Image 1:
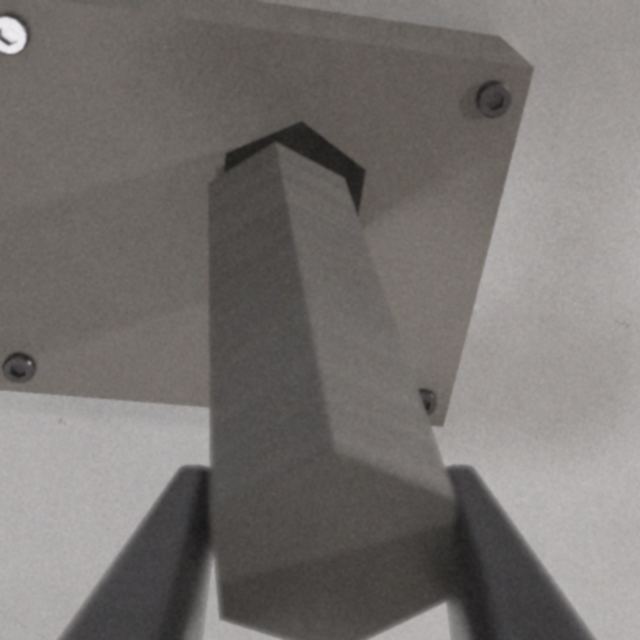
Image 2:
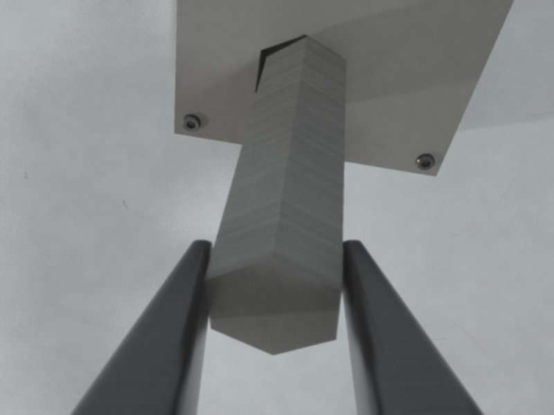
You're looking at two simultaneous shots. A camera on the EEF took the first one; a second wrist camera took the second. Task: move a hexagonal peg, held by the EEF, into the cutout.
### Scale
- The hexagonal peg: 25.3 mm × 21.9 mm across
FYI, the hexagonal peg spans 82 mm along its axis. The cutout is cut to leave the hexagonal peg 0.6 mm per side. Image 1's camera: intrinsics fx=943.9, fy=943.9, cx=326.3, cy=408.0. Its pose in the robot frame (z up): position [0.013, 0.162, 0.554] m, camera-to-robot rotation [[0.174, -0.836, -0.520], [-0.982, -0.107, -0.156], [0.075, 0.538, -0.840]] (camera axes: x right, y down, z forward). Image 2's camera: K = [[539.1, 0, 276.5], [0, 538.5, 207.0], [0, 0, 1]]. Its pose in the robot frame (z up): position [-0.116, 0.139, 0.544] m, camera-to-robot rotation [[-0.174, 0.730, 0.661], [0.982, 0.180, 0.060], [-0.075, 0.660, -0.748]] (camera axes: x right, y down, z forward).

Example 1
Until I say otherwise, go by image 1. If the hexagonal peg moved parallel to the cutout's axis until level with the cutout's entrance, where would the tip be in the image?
(277, 210)
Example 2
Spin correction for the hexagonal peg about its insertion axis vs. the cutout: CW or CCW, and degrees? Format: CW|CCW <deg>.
CW 9
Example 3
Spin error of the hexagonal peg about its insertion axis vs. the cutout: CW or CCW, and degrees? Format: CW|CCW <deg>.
CCW 9
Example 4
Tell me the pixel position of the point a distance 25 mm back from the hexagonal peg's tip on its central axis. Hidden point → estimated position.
(288, 285)
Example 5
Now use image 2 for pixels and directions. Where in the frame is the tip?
(305, 79)
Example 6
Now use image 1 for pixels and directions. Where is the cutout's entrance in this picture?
(291, 200)
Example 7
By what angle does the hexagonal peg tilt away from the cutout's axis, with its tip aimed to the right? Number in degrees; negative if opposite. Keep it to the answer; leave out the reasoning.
-2
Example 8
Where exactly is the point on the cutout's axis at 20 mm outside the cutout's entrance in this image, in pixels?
(297, 248)
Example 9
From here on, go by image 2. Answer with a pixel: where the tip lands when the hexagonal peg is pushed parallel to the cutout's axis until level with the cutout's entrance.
(306, 73)
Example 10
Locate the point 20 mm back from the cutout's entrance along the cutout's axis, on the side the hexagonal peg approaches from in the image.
(293, 115)
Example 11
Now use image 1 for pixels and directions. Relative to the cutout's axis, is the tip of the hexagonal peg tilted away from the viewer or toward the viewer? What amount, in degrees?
1° toward
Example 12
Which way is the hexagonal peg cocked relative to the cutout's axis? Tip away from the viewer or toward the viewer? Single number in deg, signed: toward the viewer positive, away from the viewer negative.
1
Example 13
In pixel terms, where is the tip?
(277, 217)
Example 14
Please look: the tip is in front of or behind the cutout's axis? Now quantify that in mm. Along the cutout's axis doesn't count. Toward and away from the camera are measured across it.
1.4 mm behind
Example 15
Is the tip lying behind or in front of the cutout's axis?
Behind
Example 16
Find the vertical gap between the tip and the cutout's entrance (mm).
3.5
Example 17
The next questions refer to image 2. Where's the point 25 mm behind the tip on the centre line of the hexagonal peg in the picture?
(298, 126)
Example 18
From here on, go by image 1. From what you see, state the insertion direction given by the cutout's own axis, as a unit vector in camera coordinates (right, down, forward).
[-0.07, -0.54, 0.84]
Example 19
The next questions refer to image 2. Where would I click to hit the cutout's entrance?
(297, 78)
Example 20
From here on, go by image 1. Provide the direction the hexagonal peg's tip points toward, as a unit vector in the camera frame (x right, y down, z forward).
[-0.11, -0.55, 0.83]
